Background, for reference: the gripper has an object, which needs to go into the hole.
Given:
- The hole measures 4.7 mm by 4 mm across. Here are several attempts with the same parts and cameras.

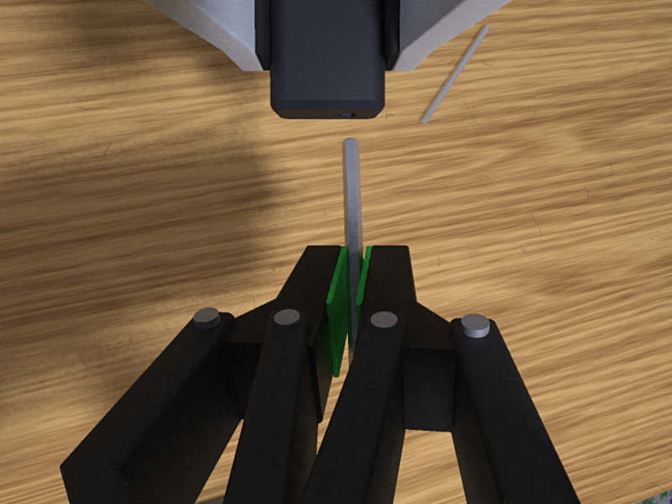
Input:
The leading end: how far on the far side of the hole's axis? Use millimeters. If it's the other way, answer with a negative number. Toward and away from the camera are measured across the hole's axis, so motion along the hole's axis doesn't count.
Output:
-1.1
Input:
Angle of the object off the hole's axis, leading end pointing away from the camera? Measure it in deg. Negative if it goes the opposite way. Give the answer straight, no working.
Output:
13
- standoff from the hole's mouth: 6.4 mm

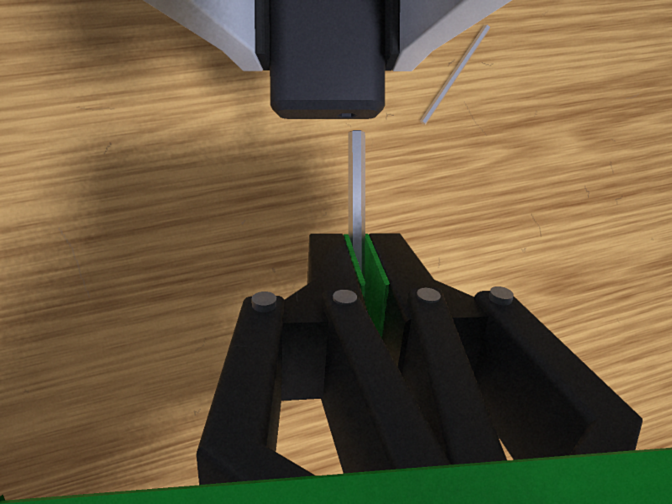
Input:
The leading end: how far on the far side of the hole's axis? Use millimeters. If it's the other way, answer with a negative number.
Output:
0.2
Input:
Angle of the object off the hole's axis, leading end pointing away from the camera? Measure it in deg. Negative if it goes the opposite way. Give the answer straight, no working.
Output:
0
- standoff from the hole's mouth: 3.9 mm

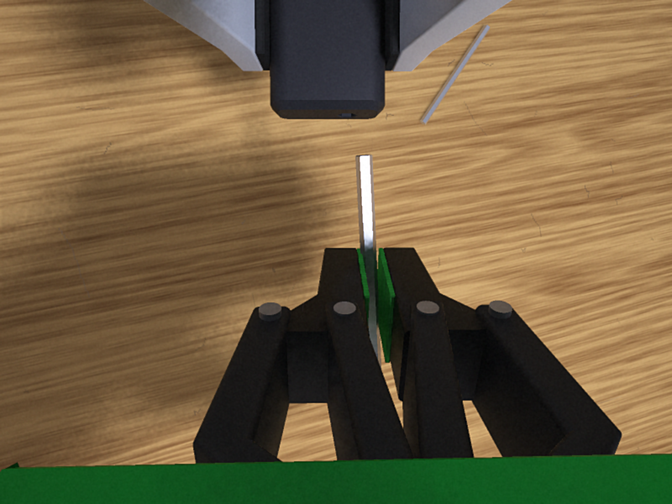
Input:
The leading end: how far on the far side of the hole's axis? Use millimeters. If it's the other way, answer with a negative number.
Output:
0.0
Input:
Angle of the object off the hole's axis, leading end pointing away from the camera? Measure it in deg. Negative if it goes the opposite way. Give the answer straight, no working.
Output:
-12
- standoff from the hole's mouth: 9.7 mm

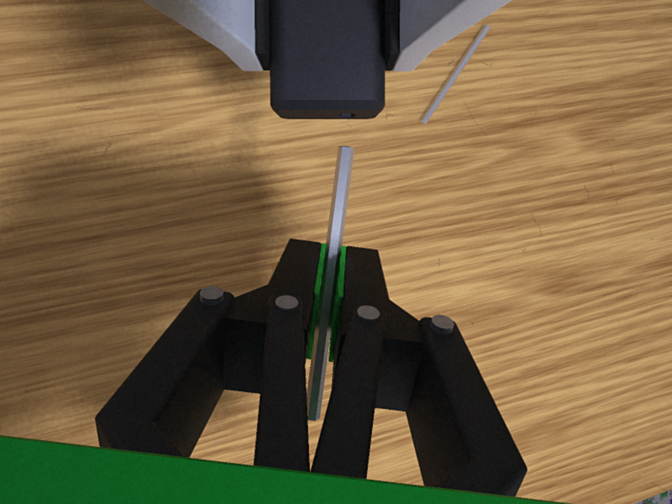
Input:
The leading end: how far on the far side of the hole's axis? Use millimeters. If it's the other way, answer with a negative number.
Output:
4.8
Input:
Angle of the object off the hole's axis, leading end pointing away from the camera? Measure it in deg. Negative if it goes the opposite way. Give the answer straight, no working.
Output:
0
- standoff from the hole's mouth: 7.0 mm

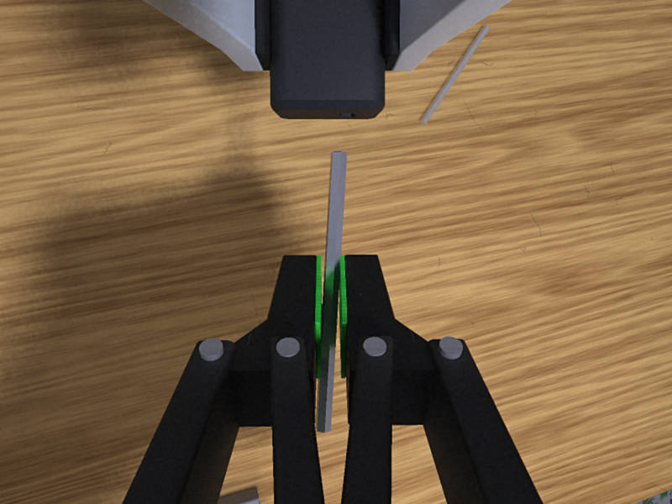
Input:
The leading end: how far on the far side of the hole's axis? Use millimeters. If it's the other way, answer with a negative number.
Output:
1.2
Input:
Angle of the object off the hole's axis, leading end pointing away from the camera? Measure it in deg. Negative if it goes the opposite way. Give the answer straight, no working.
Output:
-1
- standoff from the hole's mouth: 8.7 mm

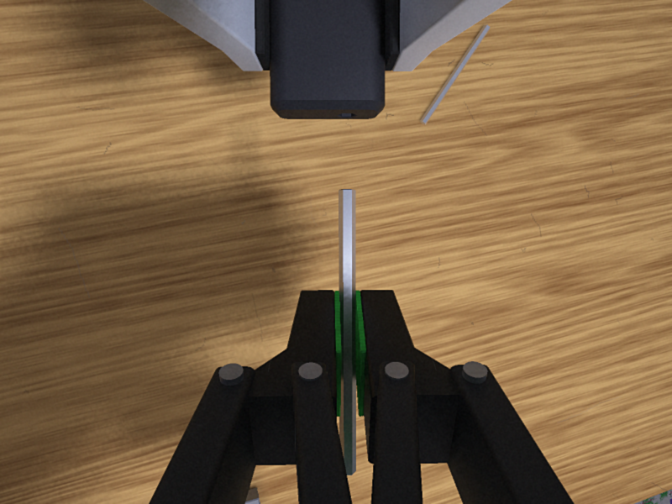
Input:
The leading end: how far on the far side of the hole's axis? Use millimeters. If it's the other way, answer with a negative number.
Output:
0.0
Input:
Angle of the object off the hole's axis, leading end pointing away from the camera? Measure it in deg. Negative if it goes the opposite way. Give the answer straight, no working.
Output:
0
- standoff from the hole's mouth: 18.2 mm

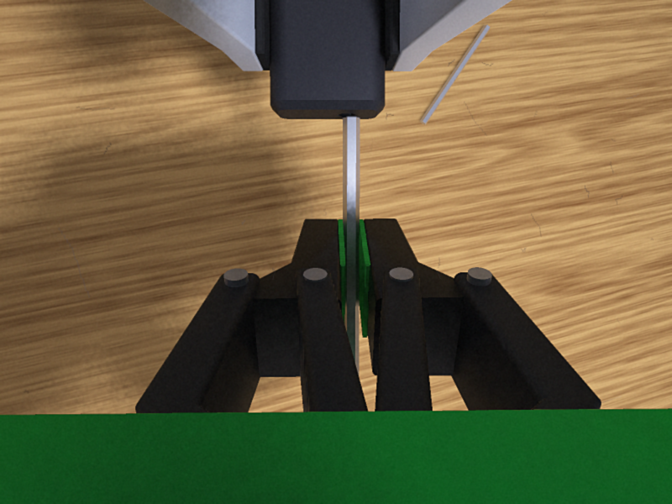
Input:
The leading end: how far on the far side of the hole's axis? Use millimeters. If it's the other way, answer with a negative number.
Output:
-2.3
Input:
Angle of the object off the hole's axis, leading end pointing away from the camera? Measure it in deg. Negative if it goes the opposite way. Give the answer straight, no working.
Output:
-5
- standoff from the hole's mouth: 0.9 mm

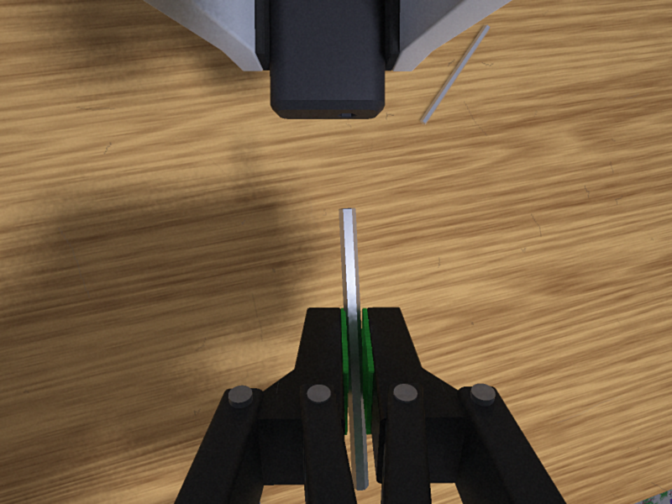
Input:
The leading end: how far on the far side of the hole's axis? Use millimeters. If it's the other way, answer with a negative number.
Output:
0.0
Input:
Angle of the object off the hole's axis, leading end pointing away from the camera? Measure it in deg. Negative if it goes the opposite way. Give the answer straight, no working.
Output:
-1
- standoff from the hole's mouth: 22.8 mm
